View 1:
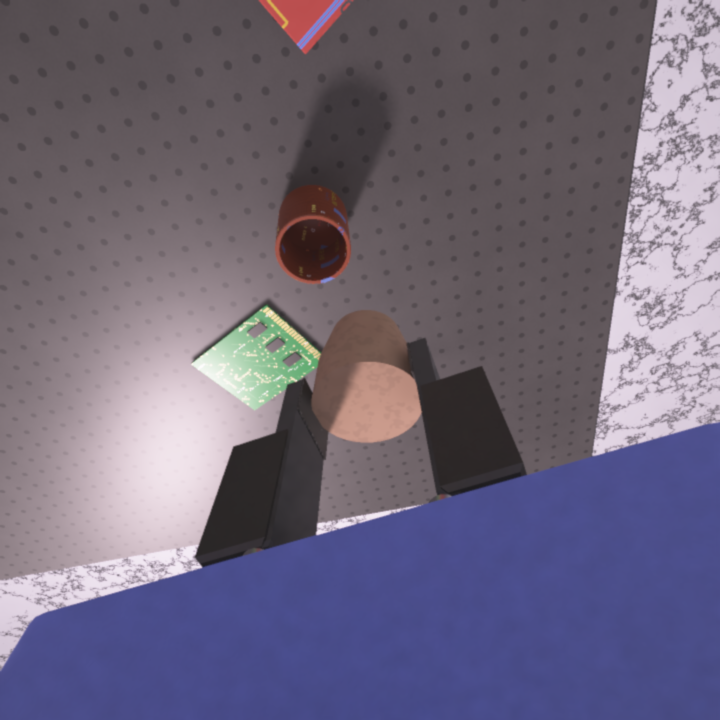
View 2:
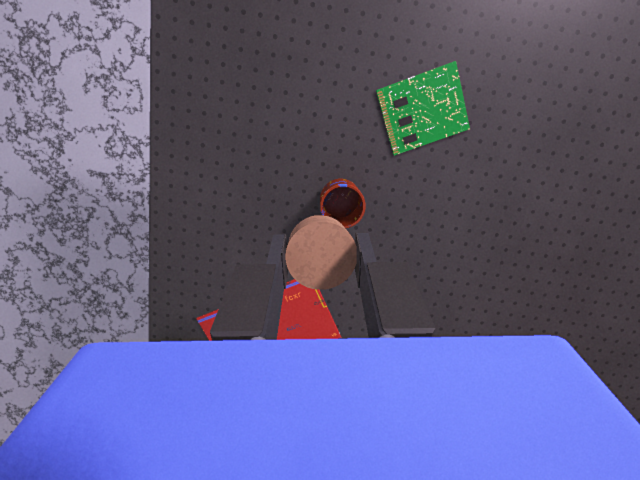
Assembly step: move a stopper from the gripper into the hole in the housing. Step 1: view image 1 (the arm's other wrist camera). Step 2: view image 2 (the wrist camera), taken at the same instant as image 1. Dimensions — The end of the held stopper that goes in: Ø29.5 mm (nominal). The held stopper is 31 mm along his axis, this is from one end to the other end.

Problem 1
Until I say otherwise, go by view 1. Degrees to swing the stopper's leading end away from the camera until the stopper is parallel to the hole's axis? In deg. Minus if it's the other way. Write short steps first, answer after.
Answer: If it were straight, the stopper would be seen about 37° from end-on
It's seen about 37° from end-on
Its tail end leans 37 - 37 = 0°
=> 0
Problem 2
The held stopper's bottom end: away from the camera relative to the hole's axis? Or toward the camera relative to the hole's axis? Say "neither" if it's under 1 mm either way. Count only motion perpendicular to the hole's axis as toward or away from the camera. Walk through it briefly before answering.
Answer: Leading end at (365, 338), hole at (313, 251)
Gap along the axis ≈ 75.1 mm
Pushed straight in, it lands at (351, 235)
Its miss has a component of 13.0 px toward the camera
Scale that way ≈ 2.12 px/mm
Offset = 13.0 / 2.12 = 6.1 mm
=> toward
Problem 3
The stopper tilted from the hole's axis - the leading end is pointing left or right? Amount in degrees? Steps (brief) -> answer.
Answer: Leading end at (365, 338)
30 mm back along its center line: (367, 403)
If it were straight, that would be at (374, 402)
The difference has a component of 7.2 px left
At about 3.57 px/mm, that's 7.2 / 3.57 = 2.0 mm
Its tail end leans asin(2.0 / 30) = 4° that way, so its leading end points right
=> right, 4°
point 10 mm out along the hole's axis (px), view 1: (313, 262)
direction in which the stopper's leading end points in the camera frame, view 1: [-0.01, -0.65, 0.76]
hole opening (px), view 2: (342, 206)
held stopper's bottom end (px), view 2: (317, 236)
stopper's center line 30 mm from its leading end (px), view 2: (321, 256)
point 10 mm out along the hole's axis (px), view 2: (343, 209)
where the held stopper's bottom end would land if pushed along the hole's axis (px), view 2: (317, 207)
